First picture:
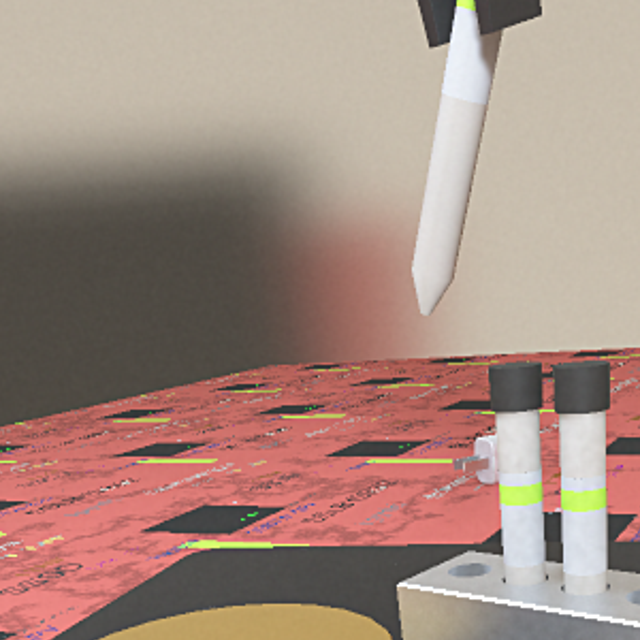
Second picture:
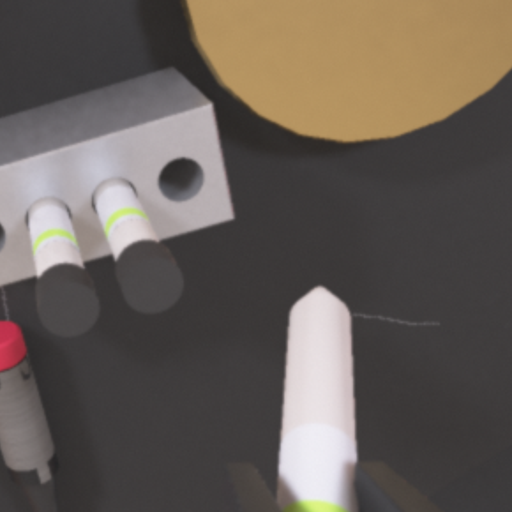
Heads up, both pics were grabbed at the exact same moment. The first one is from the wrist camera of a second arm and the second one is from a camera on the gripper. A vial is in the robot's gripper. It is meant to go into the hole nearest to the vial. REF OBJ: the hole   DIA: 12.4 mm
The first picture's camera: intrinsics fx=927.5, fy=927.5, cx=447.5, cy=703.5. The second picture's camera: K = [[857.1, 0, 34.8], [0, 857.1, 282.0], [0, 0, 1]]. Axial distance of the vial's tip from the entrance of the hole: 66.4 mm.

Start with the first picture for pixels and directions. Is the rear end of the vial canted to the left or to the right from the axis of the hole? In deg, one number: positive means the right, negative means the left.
+16

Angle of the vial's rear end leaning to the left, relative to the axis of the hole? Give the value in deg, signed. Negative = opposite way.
-16

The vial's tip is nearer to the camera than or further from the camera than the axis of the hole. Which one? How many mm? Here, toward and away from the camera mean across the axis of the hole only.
12 mm further

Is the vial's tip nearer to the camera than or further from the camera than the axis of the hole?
further

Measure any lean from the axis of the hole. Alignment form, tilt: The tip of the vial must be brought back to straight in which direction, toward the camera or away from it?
The tip must be brought back 13° toward the camera.

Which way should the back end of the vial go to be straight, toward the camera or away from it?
Away from the camera, by 13°.
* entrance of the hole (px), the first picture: (470, 570)
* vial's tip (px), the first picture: (425, 313)
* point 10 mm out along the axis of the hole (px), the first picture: (467, 535)
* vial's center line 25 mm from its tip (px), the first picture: (444, 208)
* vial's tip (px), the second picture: (320, 292)
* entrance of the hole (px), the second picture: (181, 179)
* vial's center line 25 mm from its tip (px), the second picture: (319, 364)
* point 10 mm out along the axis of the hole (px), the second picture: (189, 192)
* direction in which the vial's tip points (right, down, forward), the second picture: [0.28, -0.49, 0.82]
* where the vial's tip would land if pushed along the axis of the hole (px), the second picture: (229, 184)
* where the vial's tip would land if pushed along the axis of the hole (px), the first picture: (446, 560)
